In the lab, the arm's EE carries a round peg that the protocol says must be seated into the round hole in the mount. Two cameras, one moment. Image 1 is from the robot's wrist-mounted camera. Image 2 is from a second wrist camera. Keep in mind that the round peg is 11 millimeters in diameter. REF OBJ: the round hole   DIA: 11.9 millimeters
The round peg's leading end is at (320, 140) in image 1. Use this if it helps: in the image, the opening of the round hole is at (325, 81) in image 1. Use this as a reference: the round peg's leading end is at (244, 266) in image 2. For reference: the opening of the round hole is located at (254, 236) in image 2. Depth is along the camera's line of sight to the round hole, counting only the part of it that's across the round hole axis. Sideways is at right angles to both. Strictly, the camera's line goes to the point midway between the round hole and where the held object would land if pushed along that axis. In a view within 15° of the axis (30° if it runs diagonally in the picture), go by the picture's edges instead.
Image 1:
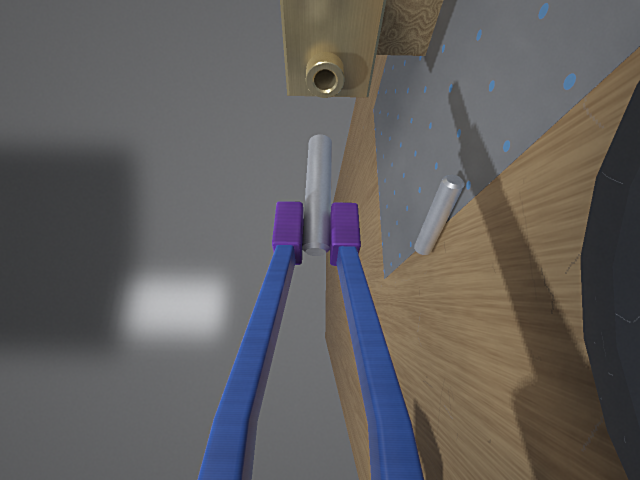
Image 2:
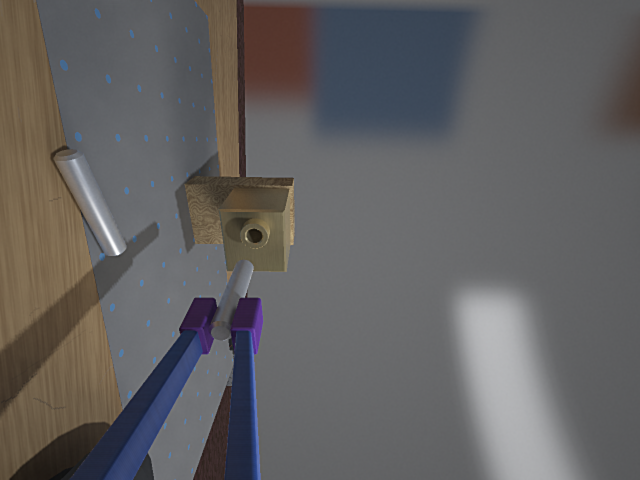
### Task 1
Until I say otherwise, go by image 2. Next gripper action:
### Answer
Tilt the round peg's rear end 3° away from the viewer, pivoting on its leading end. Shift the round peg 1.2 mm to the left and 2.5 mm away from the viewer. Then guide it straight in.
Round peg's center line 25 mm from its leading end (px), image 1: (318, 183)
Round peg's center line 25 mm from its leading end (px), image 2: (236, 290)
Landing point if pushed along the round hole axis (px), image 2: (256, 234)
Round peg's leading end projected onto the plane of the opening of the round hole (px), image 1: (321, 84)
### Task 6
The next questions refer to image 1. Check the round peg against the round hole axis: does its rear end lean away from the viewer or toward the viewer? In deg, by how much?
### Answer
3° away
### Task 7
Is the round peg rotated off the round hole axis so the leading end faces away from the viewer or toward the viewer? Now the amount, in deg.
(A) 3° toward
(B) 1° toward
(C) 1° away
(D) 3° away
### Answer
A
